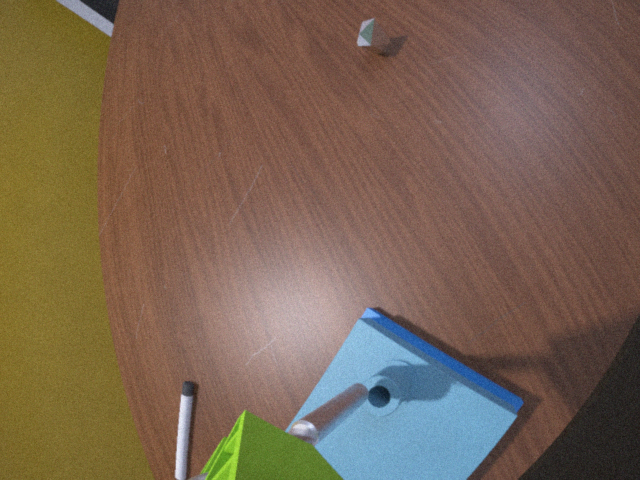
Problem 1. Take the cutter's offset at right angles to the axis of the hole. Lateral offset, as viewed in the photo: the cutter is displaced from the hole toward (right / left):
Left

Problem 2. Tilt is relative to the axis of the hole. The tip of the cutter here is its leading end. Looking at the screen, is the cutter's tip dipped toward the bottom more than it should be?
No

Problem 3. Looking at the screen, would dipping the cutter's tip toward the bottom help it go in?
Yes

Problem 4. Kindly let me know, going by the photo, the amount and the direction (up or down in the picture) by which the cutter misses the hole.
Up, 3.1 mm

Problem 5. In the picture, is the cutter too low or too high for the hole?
It's too high in the picture.
